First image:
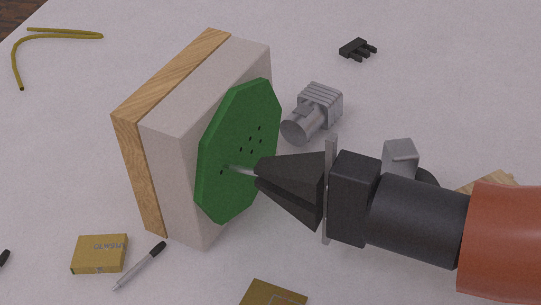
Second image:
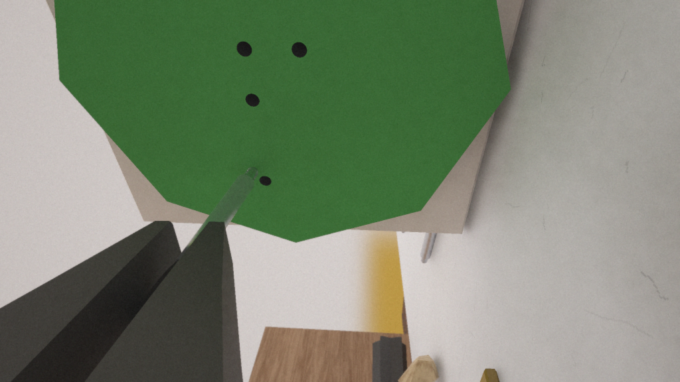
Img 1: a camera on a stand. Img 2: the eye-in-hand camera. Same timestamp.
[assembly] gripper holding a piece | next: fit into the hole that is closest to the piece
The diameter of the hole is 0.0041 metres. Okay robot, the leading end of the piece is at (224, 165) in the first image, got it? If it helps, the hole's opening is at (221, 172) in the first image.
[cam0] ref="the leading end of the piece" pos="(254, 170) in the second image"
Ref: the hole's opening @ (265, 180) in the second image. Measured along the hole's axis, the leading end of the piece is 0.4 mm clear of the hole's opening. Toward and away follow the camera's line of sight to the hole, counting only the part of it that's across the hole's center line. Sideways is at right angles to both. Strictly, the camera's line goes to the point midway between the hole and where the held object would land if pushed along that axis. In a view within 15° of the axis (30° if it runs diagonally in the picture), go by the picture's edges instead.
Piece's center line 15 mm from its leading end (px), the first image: (239, 169)
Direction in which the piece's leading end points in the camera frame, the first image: [-0.84, -0.16, 0.52]
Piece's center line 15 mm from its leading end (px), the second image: (233, 198)
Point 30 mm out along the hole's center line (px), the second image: (242, 246)
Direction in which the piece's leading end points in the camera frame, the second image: [0.24, -0.61, 0.75]
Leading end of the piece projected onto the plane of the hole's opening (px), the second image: (254, 169)
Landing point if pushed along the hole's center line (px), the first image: (224, 165)

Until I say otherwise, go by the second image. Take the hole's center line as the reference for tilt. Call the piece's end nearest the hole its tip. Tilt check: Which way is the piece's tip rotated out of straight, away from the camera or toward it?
The tip is rotated 4° toward the camera.

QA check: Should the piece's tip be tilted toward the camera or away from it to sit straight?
The tip should be tilted 4° away from the camera.

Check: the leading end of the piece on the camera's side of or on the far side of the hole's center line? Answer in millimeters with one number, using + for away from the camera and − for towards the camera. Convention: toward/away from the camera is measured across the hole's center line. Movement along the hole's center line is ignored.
-3
